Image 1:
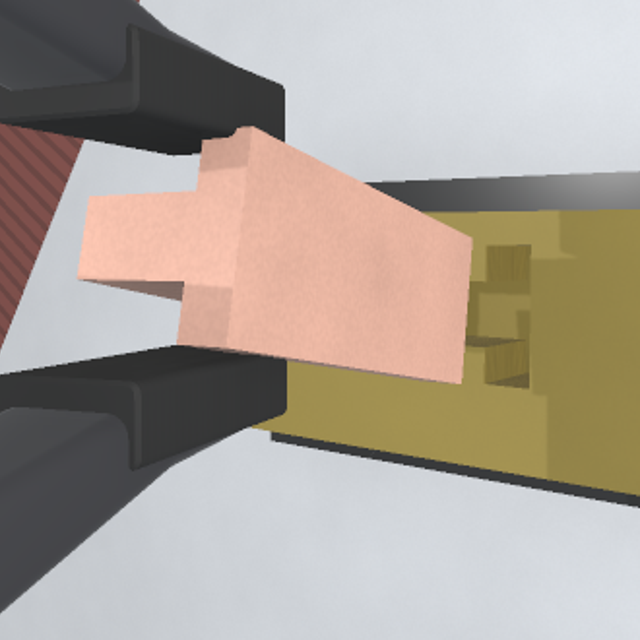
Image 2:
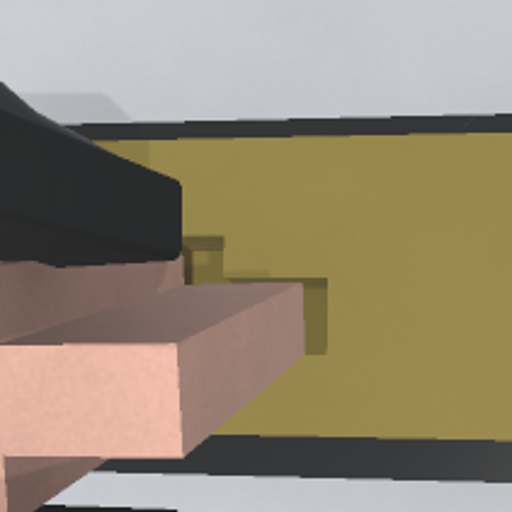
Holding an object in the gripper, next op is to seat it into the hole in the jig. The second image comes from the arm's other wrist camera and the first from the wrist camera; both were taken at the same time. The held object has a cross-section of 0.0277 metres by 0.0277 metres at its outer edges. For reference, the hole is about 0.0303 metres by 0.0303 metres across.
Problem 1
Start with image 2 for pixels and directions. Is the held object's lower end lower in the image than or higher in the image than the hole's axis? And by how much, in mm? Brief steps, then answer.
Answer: Tip at (220, 319), hole at (246, 315)
Gap along the axis ≈ 26.4 mm
Pushed straight in, it lands at (247, 329)
Its miss has a component of 13.3 px down in the image
Scale that way ≈ 5.3 px/mm
Offset = 13.3 / 5.3 = 2.5 mm
Answer: 2.5 mm lower

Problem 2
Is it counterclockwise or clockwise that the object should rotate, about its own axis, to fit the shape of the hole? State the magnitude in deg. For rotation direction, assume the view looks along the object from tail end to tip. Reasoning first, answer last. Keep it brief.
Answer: Across its tip, its midline runs from (216, 234) to (224, 402)
Matched to the hole, that would run from (218, 234) to (222, 402)
So it's rolled about 1° counterclockwise
Answer: 1 degree clockwise

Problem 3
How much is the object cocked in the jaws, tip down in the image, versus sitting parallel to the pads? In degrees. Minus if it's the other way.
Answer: -11

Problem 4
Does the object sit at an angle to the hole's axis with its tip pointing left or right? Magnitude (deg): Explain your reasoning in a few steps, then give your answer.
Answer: Tip at (220, 319)
50 mm back along its center line: (115, 370)
If it were straight, that would be at (141, 291)
The difference has a component of 28.6 px left
At about 8.13 px/mm, that's 28.6 / 8.13 = 3.5 mm
Its tail end leans asin(3.5 / 50) = 4° that way, so its tip points right
Answer: 4 degrees right

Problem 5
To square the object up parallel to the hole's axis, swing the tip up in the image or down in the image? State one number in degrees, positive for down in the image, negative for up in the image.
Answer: 11
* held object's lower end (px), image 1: (402, 308)
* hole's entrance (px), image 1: (466, 313)
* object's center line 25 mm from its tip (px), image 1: (335, 288)
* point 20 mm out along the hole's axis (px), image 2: (227, 307)
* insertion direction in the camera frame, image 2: [0.15, 0.00, 0.99]
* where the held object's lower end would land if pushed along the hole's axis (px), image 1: (466, 302)
